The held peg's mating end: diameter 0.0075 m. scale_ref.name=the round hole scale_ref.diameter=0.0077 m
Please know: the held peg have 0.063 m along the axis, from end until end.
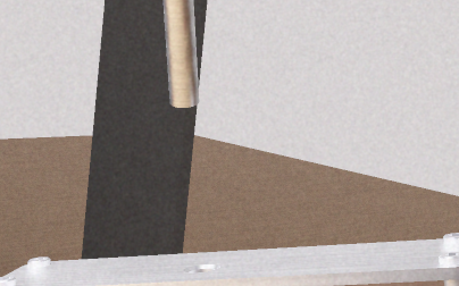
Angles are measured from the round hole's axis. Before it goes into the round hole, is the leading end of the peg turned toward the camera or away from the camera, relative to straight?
away

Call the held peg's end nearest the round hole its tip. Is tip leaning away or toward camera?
away

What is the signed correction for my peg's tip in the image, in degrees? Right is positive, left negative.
2°
